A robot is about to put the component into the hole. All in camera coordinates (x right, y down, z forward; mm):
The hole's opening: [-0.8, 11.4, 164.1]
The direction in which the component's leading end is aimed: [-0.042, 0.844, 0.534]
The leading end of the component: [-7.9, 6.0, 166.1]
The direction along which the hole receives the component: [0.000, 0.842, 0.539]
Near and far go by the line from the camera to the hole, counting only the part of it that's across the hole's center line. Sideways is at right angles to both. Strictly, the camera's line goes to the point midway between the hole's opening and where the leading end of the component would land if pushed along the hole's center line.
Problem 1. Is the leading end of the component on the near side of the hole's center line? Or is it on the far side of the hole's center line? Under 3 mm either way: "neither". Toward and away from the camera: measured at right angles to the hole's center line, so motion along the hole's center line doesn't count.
Far side
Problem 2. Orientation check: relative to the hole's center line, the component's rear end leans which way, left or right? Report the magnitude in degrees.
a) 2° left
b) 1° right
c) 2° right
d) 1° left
c
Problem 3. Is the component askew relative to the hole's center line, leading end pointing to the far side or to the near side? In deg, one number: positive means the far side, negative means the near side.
0
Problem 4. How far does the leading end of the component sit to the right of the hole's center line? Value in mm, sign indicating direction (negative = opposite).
-7.0
